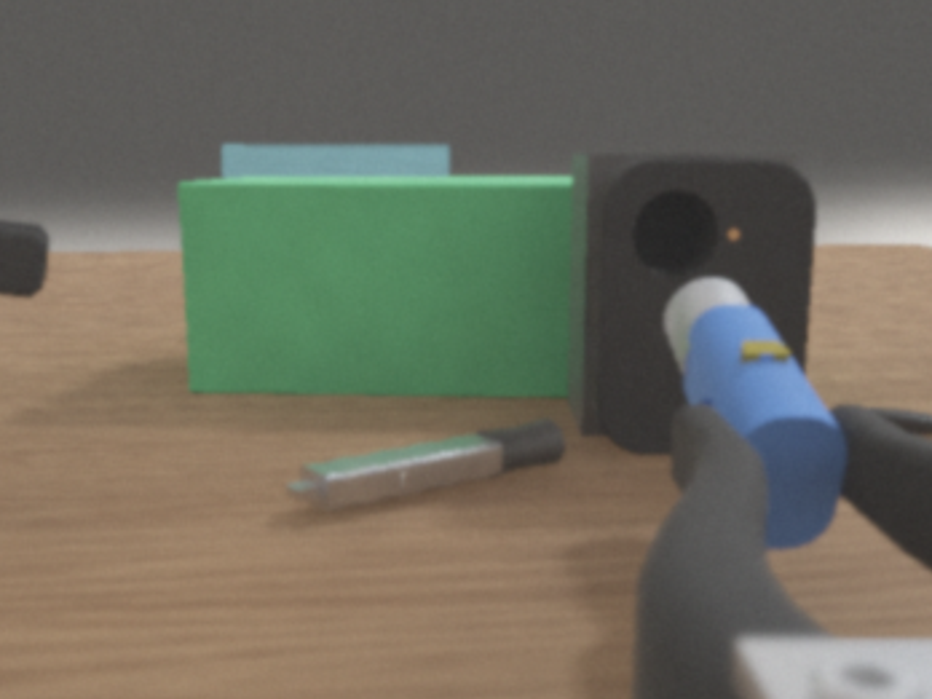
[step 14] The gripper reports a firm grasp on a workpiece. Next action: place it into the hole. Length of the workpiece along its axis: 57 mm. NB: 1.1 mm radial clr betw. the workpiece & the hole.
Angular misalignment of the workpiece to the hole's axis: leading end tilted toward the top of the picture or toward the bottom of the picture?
up
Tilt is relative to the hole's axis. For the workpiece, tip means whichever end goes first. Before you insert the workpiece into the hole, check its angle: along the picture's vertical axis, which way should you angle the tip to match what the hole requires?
Down
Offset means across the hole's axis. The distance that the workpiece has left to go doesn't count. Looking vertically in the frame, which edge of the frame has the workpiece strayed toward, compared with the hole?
The bottom edge
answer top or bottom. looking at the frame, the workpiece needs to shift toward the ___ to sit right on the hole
top
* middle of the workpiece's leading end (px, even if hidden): (706, 316)
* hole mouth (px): (675, 234)
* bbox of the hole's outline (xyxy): [633, 191, 717, 276]
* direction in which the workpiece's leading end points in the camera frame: [0.00, -0.48, 0.88]
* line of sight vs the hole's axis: 11°
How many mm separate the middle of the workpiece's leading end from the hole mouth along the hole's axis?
Unclear when looking along the axis: probably 17 to 42 mm. A side view would help.
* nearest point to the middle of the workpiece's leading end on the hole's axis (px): (704, 245)
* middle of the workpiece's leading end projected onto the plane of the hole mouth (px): (677, 296)
